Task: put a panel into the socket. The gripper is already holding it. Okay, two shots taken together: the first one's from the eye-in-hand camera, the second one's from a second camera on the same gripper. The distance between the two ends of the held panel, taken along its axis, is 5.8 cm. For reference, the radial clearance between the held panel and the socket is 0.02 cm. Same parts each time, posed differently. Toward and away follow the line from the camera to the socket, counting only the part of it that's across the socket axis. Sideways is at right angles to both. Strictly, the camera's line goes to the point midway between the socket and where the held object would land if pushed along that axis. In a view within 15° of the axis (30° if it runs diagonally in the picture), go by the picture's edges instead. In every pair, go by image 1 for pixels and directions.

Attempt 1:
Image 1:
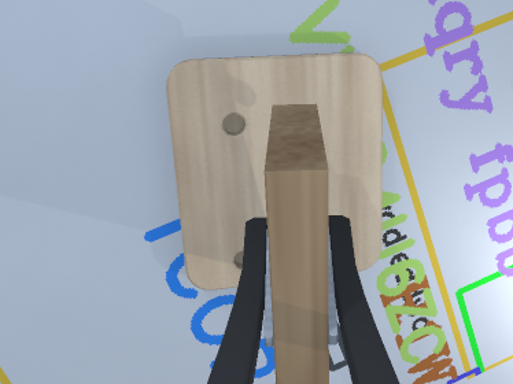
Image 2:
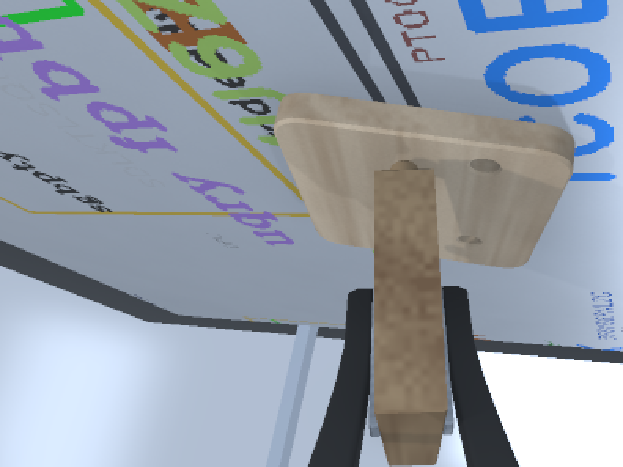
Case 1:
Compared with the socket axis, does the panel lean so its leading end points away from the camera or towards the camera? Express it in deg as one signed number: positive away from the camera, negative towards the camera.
-3

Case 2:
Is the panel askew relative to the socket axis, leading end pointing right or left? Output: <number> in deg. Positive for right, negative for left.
13

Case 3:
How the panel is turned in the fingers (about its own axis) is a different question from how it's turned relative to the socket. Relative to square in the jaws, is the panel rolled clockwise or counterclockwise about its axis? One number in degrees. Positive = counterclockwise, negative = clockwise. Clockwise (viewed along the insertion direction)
0

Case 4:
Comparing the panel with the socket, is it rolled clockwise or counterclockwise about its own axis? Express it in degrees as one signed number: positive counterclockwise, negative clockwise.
0
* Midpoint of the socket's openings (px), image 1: [239, 195]
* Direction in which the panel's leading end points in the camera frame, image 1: [-0.03, -0.40, 0.92]

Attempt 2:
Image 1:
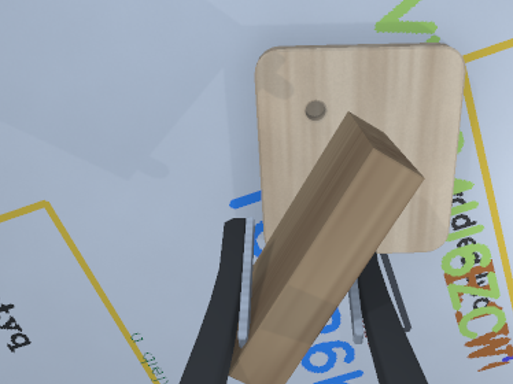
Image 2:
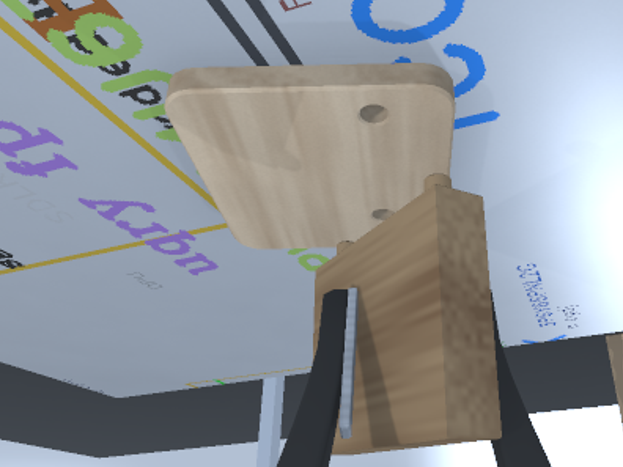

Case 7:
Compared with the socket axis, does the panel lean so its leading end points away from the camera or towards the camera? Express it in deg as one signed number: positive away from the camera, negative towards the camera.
7

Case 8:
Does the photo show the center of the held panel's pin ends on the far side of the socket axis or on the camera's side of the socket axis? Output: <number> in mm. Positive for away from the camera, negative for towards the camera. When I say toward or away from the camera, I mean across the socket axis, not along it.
2.1

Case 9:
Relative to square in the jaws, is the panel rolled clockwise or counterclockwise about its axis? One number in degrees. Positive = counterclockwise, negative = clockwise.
-32

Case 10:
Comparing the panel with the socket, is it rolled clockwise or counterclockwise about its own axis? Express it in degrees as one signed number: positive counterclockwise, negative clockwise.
-32
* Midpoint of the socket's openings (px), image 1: [316, 176]
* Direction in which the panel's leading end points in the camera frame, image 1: [-0.03, -0.29, 0.96]

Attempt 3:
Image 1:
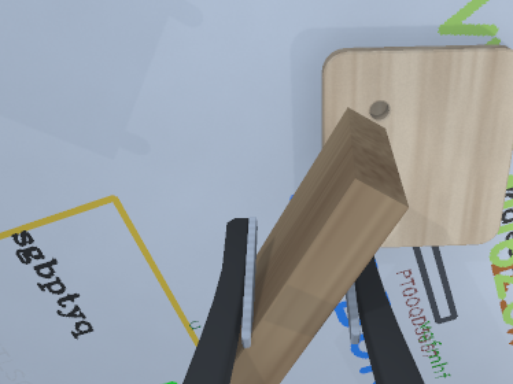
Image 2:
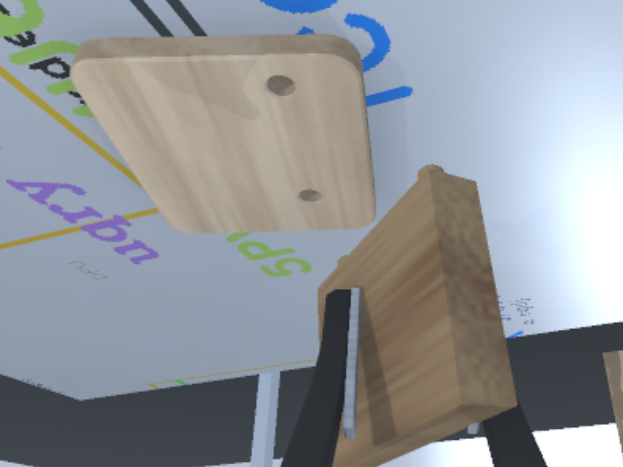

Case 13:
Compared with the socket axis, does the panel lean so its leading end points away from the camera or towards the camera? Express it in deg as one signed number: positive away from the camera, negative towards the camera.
2

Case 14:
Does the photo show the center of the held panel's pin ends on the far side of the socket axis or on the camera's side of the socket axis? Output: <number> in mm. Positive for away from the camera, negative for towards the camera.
-8.8

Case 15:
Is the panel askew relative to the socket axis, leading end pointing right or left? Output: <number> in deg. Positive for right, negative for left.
4

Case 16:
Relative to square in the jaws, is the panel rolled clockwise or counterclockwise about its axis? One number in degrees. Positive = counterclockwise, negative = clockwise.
-30

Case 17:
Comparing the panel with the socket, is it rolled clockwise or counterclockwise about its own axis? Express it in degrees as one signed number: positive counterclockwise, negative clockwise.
-30
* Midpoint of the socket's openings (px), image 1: [376, 172]
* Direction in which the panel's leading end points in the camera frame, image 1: [0.04, -0.42, 0.91]

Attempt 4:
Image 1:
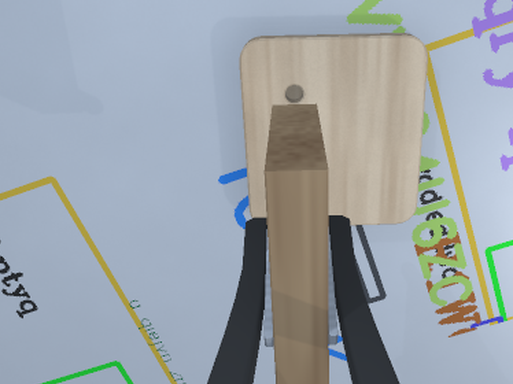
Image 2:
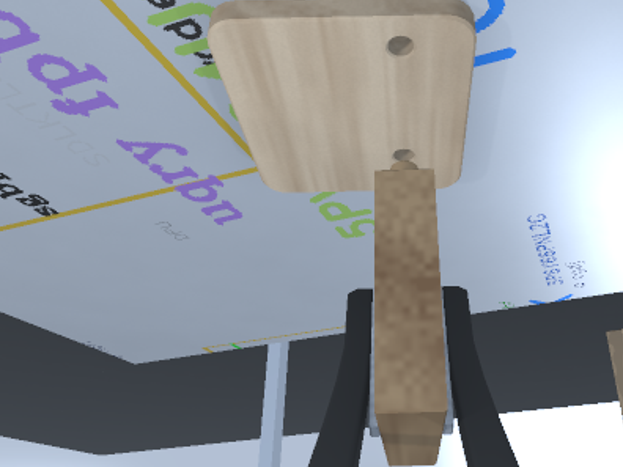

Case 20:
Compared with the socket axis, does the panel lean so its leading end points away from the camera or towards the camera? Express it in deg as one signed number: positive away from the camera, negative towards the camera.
0

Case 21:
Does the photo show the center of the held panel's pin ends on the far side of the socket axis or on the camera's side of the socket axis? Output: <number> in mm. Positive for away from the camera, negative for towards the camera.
0.0

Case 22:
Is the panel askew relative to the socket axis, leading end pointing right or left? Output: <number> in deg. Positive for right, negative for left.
0

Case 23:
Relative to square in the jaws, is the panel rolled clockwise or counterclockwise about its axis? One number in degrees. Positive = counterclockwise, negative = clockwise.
0

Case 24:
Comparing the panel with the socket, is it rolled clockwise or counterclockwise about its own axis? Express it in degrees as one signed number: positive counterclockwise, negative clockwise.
0
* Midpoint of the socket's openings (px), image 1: [295, 153]
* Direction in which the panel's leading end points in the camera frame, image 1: [-0.03, -0.40, 0.92]

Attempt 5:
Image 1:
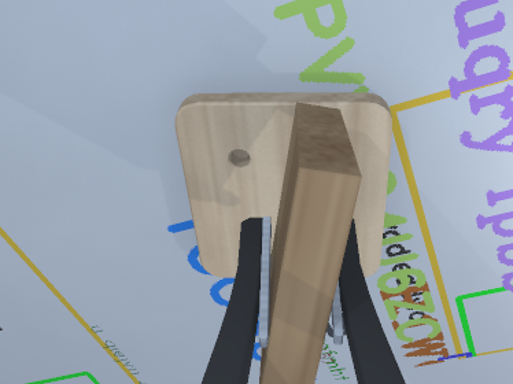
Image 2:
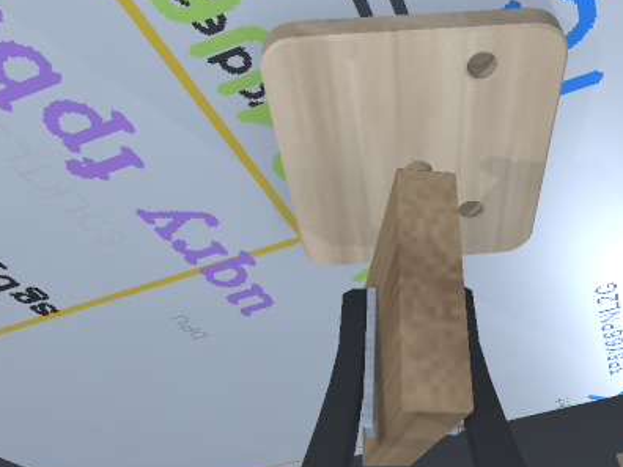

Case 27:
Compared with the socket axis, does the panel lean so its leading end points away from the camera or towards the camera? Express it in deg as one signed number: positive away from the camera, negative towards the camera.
13

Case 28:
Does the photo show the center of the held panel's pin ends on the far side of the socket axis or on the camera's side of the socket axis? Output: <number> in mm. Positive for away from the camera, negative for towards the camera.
-18.8

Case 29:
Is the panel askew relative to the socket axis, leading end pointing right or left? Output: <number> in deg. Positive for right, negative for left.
-1

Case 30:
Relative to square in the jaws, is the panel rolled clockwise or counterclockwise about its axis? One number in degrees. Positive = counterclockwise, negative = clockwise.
-11

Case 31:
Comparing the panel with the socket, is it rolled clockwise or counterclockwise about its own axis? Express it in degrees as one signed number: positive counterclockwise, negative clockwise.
-11
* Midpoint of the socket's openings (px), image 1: [245, 214]
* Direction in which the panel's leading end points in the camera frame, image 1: [-0.03, -0.40, 0.92]
